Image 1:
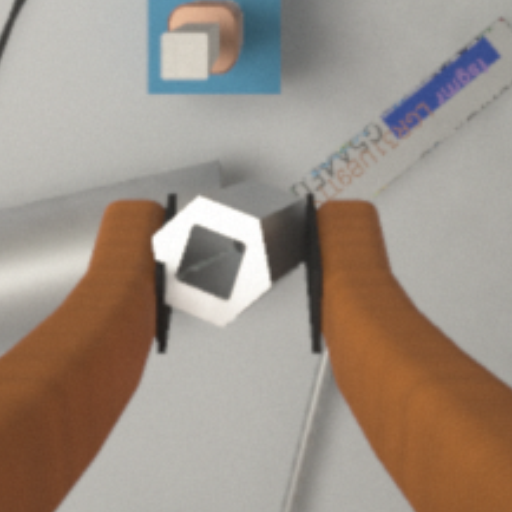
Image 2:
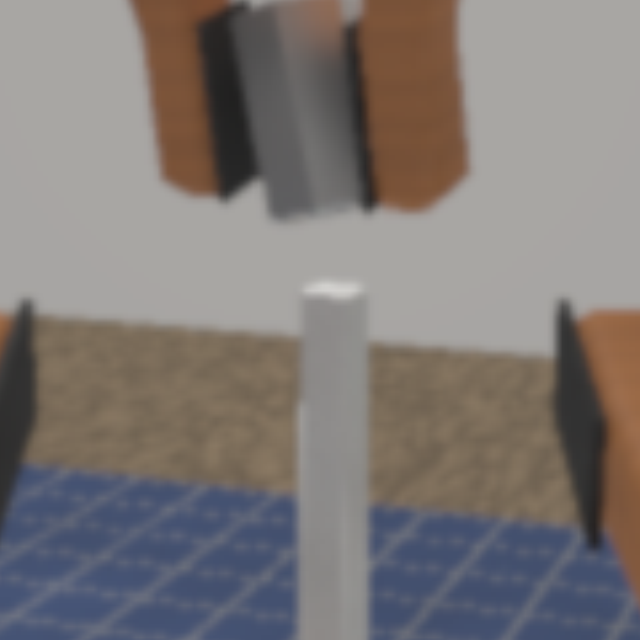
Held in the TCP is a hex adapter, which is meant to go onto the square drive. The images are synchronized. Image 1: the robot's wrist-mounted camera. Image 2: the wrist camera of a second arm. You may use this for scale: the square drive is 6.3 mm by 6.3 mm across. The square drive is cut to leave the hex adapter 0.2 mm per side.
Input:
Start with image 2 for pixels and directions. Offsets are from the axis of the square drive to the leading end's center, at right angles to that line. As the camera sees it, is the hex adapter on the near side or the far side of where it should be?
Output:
the near side
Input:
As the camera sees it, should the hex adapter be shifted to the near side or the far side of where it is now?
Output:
the far side
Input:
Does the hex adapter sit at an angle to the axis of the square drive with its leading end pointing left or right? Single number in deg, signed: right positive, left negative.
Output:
+12
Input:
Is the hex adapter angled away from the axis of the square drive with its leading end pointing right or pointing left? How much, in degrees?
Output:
Right, 12°
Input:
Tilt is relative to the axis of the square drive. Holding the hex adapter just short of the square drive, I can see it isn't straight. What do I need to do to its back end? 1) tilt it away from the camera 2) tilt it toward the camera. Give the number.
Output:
2
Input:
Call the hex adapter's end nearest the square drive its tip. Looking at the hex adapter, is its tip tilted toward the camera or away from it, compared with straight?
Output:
toward
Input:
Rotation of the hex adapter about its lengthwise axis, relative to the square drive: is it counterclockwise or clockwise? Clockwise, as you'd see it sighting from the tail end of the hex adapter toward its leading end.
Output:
Clockwise
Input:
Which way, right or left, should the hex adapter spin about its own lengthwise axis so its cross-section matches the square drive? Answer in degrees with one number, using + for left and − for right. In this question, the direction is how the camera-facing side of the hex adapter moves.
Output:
-18
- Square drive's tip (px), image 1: [184, 56]
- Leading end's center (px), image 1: [263, 233]
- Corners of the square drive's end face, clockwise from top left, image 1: [161, 33], [207, 33], [207, 79], [161, 79]
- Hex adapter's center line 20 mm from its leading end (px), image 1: [217, 258]
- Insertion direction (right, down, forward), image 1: [0.00, -0.01, 1.00]
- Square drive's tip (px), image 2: [334, 289]
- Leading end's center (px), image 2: [334, 212]
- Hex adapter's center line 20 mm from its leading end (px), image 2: [297, 28]
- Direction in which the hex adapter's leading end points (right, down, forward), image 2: [0.20, 0.97, -0.16]
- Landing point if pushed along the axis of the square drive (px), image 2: [333, 331]
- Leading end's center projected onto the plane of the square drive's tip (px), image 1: [263, 213]
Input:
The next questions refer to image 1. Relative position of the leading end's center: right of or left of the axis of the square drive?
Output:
Right
